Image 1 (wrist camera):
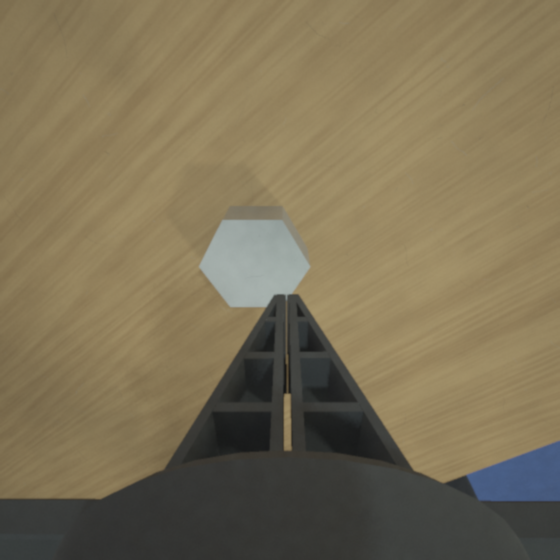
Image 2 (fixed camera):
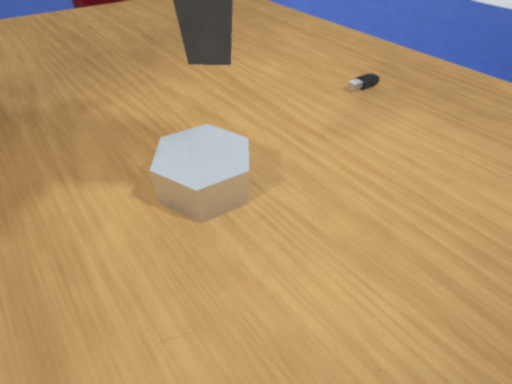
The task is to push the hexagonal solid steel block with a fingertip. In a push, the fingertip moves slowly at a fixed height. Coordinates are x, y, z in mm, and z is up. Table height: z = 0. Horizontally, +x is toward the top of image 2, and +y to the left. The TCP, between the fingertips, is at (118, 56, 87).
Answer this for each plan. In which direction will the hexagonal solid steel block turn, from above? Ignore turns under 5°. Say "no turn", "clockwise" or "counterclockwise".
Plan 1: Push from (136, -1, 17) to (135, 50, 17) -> no turn
